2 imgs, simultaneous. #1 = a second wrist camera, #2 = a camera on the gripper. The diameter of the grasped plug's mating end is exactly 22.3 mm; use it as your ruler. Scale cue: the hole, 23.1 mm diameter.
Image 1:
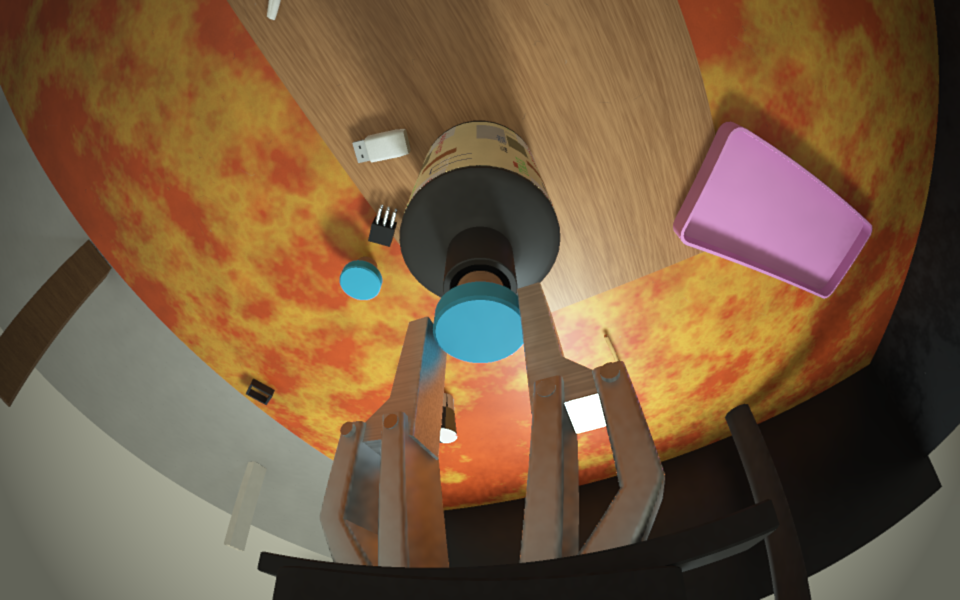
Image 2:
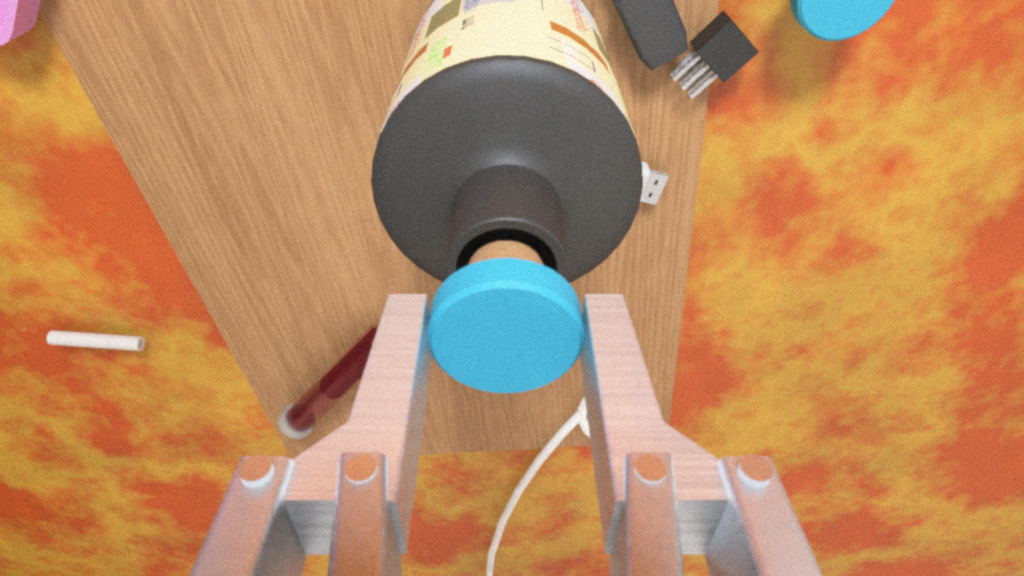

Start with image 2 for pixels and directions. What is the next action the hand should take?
It's lined up and straight, so guide it straight in.

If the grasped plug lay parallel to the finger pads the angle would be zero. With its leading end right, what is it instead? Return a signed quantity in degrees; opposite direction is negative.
0
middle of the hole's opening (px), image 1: [480, 289]
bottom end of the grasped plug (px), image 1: [480, 289]
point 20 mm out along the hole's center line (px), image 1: [480, 327]
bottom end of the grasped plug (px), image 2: [505, 271]
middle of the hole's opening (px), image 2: [506, 270]
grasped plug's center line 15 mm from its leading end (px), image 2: [505, 316]
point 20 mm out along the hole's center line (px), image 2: [506, 331]
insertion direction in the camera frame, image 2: [0.00, -0.65, 0.76]
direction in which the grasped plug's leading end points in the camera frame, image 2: [0.00, -0.65, 0.76]
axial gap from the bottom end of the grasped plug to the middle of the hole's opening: 0 mm
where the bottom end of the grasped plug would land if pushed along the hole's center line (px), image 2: [505, 270]
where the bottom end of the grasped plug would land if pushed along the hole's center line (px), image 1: [480, 289]

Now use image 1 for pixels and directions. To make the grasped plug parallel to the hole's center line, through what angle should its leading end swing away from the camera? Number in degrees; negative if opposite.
0
